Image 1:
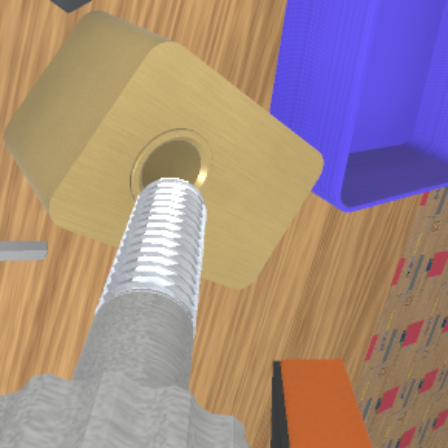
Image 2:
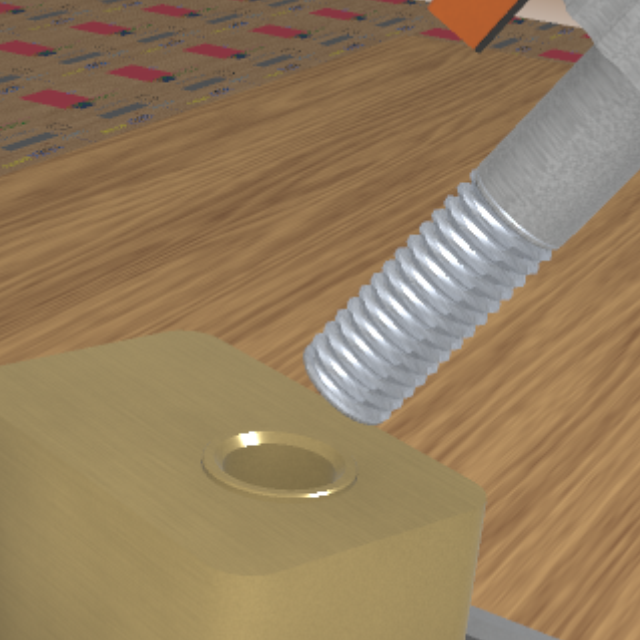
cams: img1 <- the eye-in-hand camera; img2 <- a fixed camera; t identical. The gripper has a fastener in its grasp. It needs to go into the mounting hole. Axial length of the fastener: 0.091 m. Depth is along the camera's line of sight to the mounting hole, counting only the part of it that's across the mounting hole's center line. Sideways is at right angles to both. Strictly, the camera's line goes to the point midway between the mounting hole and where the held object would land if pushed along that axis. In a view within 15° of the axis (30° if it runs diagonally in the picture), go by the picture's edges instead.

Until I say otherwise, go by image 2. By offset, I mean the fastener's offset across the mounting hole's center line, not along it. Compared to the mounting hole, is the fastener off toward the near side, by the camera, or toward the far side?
Toward the near side, 1 mm.
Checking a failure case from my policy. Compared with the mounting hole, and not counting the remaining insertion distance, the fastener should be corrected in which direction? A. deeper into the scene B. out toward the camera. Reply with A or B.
A
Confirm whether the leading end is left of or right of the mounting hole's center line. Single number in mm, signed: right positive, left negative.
10
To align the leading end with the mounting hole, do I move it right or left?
Left
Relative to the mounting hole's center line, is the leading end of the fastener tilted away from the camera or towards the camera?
Away
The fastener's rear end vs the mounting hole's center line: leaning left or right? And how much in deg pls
Right, 34 degrees
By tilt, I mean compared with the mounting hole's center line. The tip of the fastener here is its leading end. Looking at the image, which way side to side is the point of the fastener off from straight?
Left
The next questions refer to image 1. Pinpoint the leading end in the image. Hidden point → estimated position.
(171, 207)
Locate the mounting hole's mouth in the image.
(175, 173)
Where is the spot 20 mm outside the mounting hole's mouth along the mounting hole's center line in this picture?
(208, 202)
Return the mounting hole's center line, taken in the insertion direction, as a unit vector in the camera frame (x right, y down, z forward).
[-0.58, -0.30, 0.76]
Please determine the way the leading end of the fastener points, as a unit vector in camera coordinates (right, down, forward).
[-0.02, -0.31, 0.95]
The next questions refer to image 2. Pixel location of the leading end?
(342, 386)
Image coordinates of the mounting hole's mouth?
(279, 459)
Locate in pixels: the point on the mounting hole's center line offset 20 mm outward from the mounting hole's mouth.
(289, 359)
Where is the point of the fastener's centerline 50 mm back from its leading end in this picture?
(535, 190)
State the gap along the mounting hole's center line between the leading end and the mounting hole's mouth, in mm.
16 mm
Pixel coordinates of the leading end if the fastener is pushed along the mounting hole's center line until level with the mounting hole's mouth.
(333, 467)
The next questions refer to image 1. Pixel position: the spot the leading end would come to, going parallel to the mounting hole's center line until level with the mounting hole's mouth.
(145, 183)
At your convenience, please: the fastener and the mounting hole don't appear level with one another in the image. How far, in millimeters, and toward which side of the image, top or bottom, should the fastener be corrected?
Toward the top, 8 mm
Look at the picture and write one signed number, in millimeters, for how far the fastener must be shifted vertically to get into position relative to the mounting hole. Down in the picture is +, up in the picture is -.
-8 mm
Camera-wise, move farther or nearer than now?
Farther
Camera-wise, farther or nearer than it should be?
Nearer
